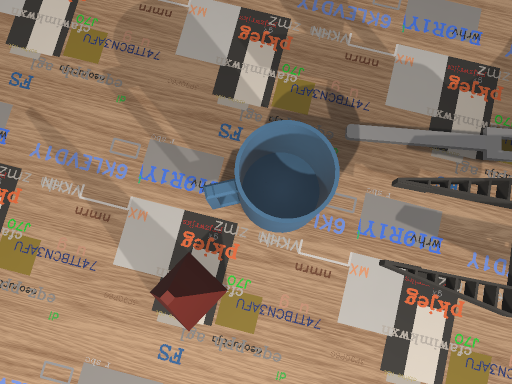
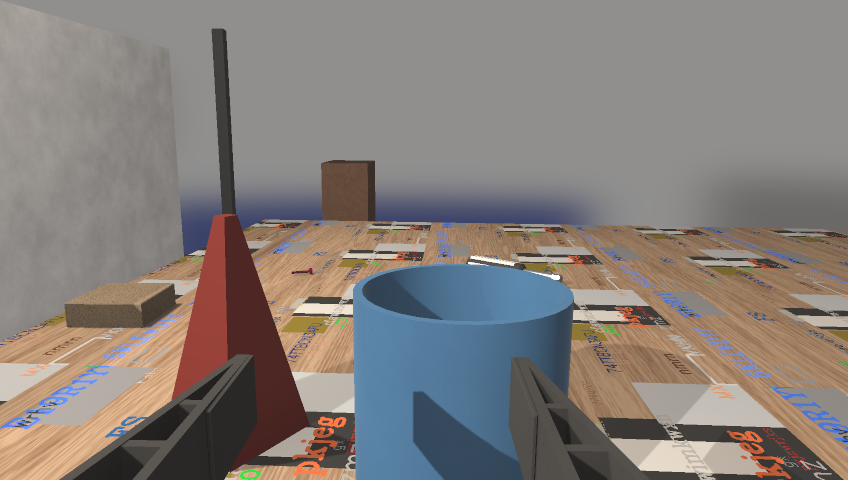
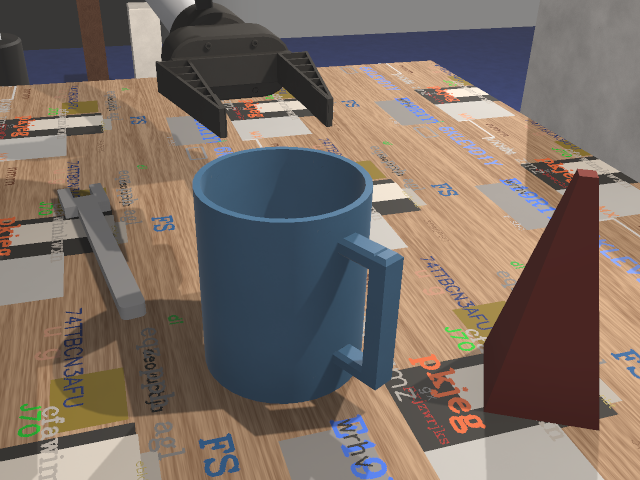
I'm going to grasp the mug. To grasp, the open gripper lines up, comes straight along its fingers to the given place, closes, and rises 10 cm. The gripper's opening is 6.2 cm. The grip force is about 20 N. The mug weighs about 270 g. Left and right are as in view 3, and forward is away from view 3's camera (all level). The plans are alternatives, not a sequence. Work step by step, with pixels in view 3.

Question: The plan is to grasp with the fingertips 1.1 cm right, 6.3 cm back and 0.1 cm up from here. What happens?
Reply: Open fingertips: [233, 166] and [347, 152]
Their height above the table: 10.2 cm
Way in: a finger hits the mug at [226, 155].
Answer: A finger hits the mug on the way in.

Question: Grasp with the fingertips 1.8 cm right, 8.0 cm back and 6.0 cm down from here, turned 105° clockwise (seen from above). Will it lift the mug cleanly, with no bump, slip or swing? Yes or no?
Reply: Open fingertips: [299, 247] and [309, 309]
Their height above the table: 4.1 cm
Way in: a finger hits the pyramid at [585, 317].
Answer: No
